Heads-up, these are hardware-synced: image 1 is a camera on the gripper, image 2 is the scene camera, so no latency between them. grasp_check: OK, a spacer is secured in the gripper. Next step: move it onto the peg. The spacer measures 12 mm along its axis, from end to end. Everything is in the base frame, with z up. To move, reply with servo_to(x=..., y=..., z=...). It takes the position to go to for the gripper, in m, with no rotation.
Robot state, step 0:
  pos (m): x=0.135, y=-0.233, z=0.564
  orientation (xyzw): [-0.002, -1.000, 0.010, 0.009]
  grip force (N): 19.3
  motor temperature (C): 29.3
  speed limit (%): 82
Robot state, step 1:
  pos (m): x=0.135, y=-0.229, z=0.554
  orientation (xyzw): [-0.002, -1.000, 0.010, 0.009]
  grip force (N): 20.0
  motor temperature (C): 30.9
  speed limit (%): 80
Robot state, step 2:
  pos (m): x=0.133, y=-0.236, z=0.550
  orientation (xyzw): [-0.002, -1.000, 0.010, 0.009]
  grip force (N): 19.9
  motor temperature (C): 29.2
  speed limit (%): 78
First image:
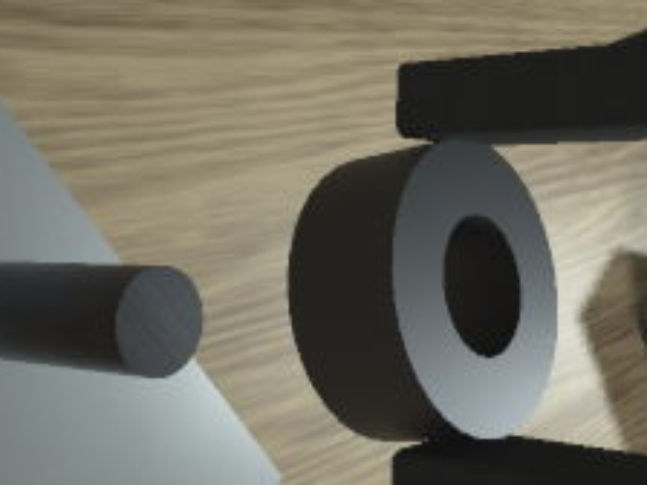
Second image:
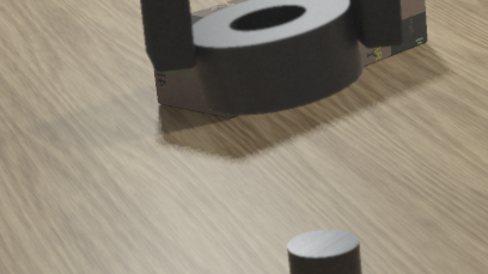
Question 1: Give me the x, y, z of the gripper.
x=0.133, y=-0.236, z=0.550
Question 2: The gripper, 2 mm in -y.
servo_to(x=0.133, y=-0.238, z=0.550)
